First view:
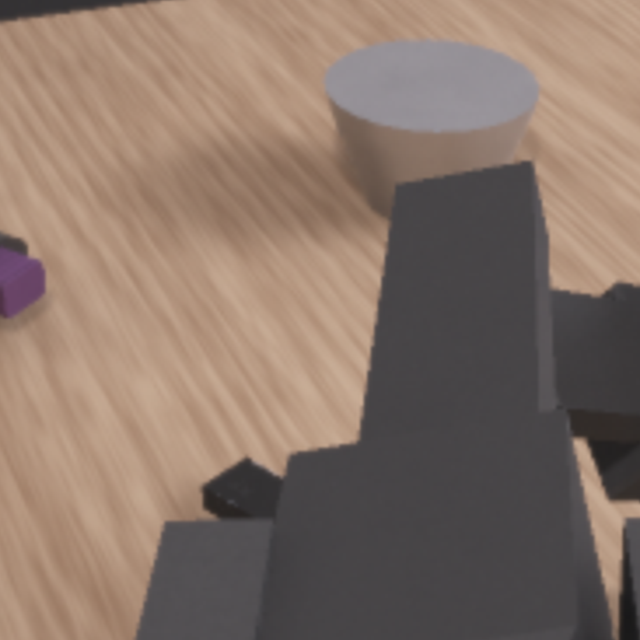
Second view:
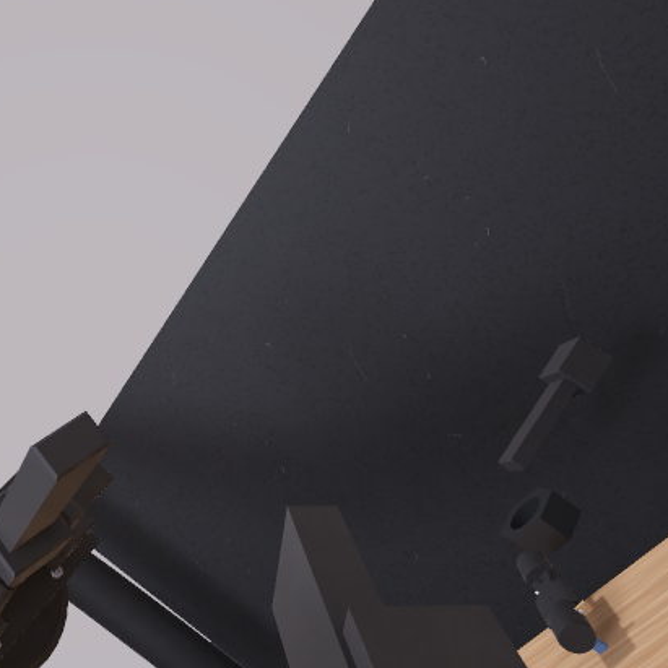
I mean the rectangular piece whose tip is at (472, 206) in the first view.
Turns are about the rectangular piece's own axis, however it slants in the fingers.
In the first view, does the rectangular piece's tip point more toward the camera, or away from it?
away
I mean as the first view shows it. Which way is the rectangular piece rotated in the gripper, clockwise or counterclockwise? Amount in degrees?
counterclockwise, 11.7°
